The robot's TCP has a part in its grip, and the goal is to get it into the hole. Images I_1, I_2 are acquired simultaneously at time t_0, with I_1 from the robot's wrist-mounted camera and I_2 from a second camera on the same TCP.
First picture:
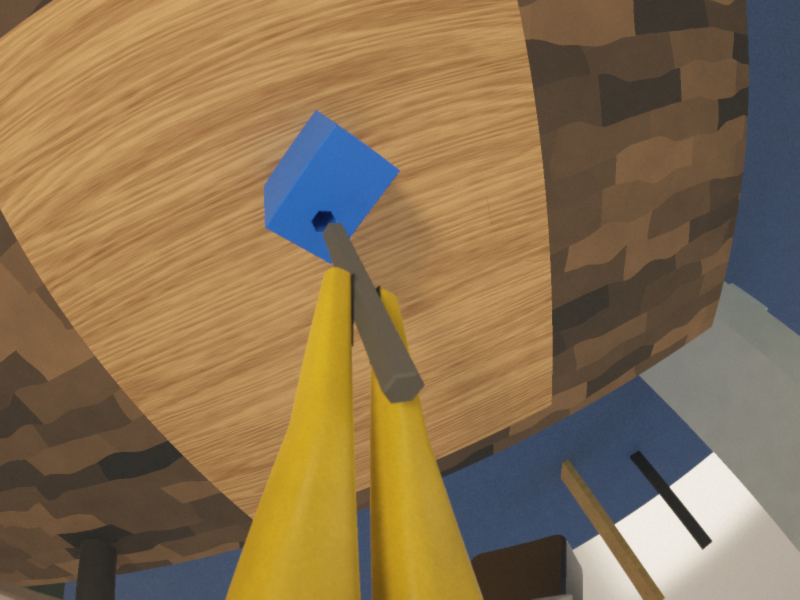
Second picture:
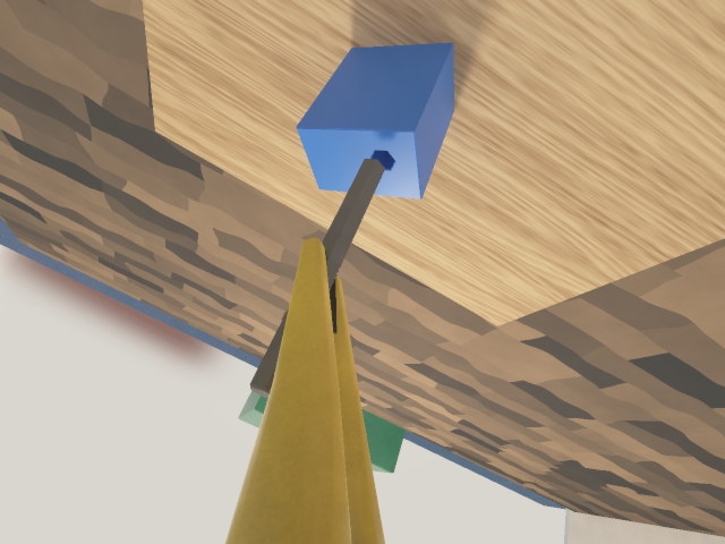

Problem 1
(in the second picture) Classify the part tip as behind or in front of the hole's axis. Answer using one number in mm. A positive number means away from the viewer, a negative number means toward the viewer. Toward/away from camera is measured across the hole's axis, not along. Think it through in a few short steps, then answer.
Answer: The second picture: tip at (373, 167), hole at (382, 160)
The first picture: tip at (334, 232), hole at (323, 222)
Let g be the gap along the axis, d the offset away from the second picture's camera, and s the offset to the right in the second picture
s ≈ -1.7 mm
In the second picture it looks 3.2 mm out along the axis: 0.68 g + 0.73 d + 0.01 s = 3.2
In the first picture it looks 4.8 mm out along the axis: 0.37 g - 0.92 d + 0.08 s = 4.8
Solving: g = 7.3 mm, d = -2.4 mm
So: -2.4

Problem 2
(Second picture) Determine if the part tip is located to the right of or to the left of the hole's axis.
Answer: Left

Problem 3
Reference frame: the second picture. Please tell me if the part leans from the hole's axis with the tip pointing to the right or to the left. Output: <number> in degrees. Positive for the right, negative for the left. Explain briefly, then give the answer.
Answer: Tip at (373, 167)
50 mm back along its center line: (315, 288)
If it were straight, that would be at (314, 287)
The difference has a component of 0.6 px to the right
At about 3.7 px/mm, that's 0.6 / 3.7 = 0.2 mm
Its back end leans asin(0.2 / 50) = 0° that way
So: 0
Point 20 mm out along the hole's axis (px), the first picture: (332, 243)
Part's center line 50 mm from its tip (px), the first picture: (367, 307)
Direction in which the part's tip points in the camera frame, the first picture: [-0.30, -0.50, 0.81]
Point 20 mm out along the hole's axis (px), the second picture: (363, 200)
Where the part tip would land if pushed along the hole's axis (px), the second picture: (380, 153)
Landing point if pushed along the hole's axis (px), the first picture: (331, 225)

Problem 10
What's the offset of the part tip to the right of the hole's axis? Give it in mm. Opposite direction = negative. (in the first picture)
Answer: 1.9

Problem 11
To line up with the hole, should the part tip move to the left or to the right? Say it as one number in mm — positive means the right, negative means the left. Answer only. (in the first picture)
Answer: -1.9
